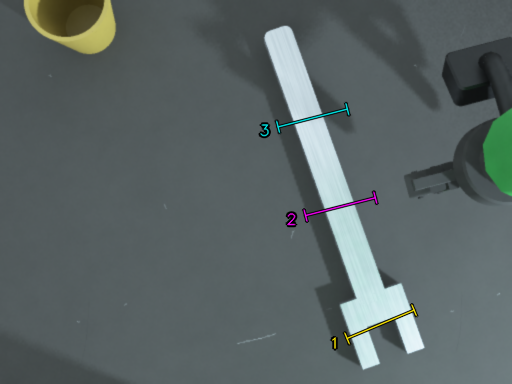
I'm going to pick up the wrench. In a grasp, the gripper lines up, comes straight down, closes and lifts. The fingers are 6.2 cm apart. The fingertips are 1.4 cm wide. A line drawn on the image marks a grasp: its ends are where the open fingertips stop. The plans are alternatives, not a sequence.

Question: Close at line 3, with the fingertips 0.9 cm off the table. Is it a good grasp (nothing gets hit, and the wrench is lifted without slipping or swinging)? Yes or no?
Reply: No

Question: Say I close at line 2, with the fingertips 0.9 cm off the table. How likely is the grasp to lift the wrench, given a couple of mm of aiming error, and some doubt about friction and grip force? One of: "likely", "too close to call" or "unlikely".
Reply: likely
